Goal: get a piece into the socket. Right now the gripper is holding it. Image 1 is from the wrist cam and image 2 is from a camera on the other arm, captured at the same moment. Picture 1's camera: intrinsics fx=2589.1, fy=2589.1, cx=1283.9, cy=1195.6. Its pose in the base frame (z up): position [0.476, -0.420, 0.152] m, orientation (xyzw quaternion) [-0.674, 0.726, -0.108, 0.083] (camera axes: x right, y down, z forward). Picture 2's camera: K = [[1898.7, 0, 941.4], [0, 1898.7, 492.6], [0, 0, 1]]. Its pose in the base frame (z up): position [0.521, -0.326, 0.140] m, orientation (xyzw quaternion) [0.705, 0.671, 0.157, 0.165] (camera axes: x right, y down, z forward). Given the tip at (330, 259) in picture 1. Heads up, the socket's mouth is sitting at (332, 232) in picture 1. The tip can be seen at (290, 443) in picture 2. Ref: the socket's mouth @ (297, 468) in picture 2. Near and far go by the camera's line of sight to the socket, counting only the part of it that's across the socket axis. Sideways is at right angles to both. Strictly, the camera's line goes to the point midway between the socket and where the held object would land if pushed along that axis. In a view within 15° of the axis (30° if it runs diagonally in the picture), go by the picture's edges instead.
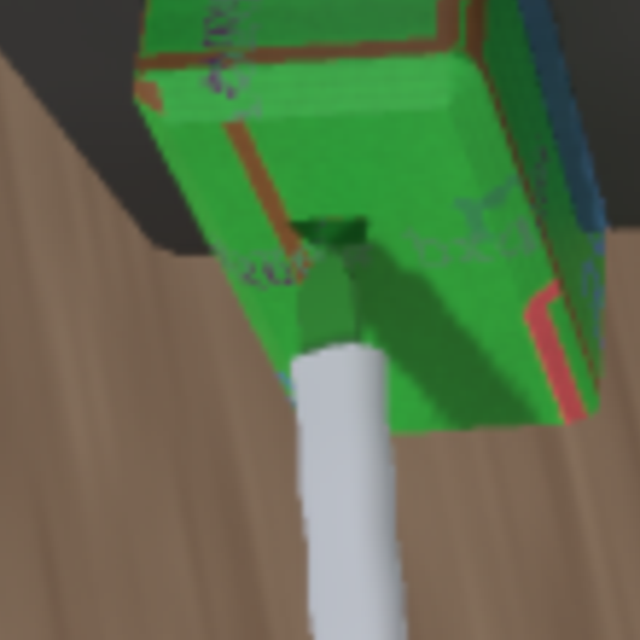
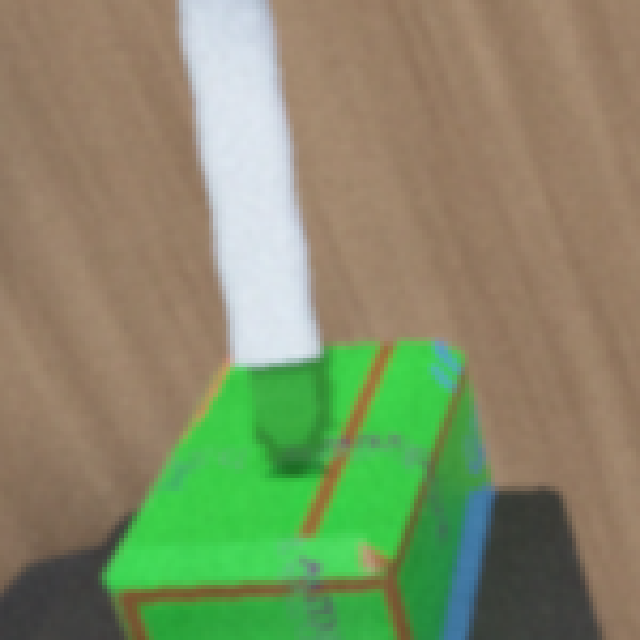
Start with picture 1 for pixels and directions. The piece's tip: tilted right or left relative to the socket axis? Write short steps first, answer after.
Tip at (330, 259)
20 mm back along its center line: (356, 592)
If it were straight, that would be at (303, 532)
The difference has a component of 59.4 px right
At about 18.71 px/mm, that's 59.4 / 18.71 = 3.2 mm
Its back end leans asin(3.2 / 20) = 9° that way, so its tip points left
So: Left
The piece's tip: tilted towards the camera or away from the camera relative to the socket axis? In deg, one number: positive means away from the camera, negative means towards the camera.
-20
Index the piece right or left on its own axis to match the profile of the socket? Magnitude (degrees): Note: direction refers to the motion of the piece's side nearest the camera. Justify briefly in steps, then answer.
Across its tip, its midline runs from (317, 263) to (343, 255)
Matched to the socket, that would run from (313, 261) to (347, 258)
So it's rolled about 25° left
So: Right, 25°
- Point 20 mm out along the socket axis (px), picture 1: (306, 502)
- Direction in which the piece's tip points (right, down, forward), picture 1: [-0.09, -1.00, 0.04]
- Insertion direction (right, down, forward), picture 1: [-0.07, -0.91, 0.40]
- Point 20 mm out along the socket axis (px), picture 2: (225, 214)
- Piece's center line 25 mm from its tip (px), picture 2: (236, 83)
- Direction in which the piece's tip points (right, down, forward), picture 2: [0.07, 0.97, 0.22]
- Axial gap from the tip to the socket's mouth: 2.1 mm
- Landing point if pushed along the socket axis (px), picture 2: (297, 468)
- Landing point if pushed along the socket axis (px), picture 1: (333, 232)
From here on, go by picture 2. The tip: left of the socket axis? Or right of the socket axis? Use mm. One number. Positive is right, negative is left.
0.0
